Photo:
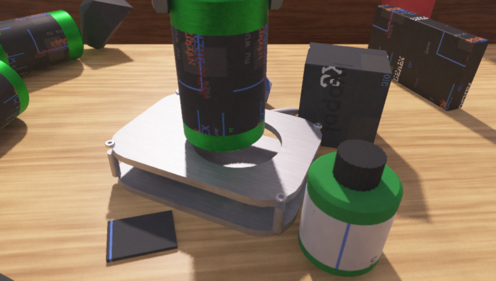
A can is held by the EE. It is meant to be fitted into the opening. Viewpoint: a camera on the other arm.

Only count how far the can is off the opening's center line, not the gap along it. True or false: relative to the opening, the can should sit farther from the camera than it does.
False

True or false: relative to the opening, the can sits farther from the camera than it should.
True

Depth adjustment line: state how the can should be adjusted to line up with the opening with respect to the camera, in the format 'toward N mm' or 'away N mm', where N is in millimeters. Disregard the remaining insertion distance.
toward 2.1 mm

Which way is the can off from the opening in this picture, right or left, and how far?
Left, 7.3 mm

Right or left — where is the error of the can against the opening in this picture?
Left

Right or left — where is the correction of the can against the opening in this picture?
Right

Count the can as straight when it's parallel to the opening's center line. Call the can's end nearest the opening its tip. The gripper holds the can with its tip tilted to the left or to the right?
The tip is tilted to the right.

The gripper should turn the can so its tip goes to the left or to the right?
So the tip goes to the left.
